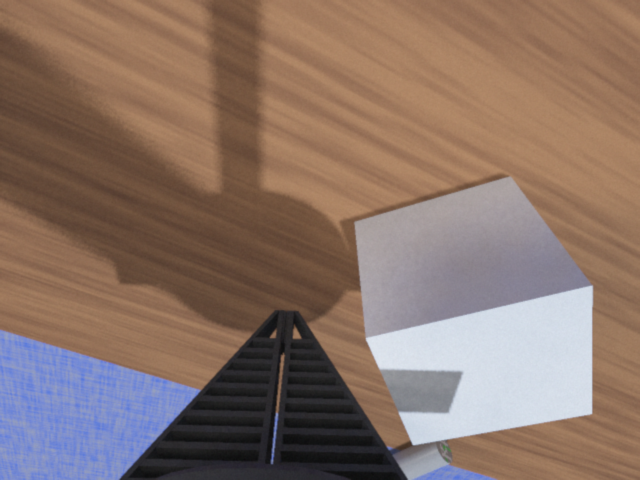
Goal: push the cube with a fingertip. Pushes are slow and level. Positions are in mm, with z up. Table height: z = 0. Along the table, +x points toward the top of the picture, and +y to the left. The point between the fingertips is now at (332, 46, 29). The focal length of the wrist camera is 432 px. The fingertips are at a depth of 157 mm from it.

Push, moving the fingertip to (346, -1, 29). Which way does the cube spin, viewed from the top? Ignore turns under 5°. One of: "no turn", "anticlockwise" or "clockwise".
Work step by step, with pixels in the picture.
The push goes from (286, 317) to (421, 288).
In the picture, it goes mostly right.
The center of mass is at (462, 309).
The push's line passes above the center of mass.
Pushing right, above the center of mass, turns it clockwise.
Answer: clockwise
